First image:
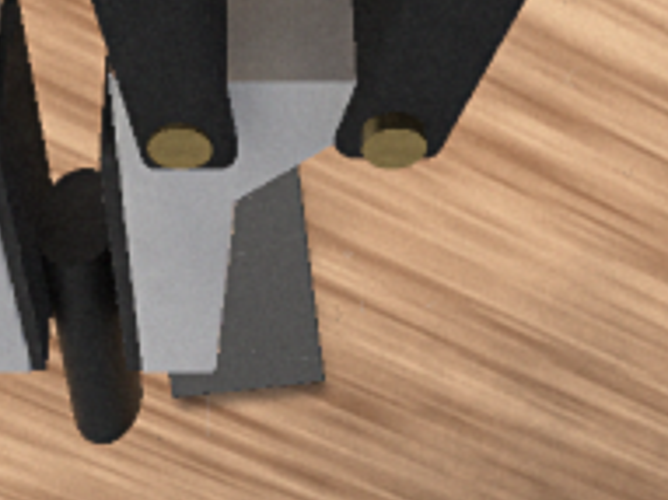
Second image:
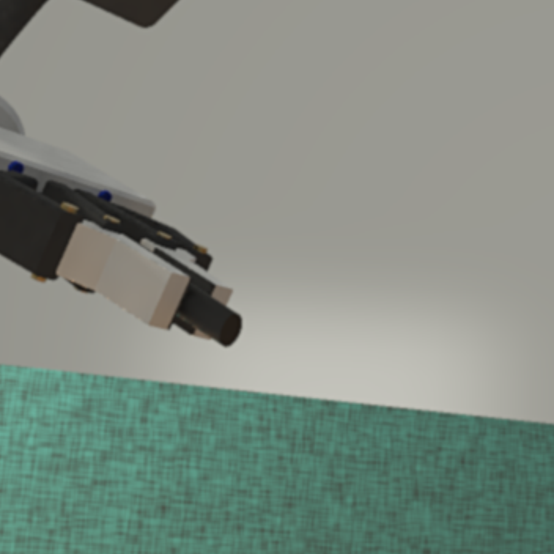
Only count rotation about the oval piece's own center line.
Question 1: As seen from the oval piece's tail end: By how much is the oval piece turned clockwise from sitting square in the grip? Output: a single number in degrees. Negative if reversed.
8
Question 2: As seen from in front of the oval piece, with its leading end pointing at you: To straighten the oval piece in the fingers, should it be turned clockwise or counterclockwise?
clockwise
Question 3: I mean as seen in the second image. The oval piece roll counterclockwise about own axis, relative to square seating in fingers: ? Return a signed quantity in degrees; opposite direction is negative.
8
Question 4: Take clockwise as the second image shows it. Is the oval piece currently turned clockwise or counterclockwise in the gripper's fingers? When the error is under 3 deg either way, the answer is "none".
counterclockwise
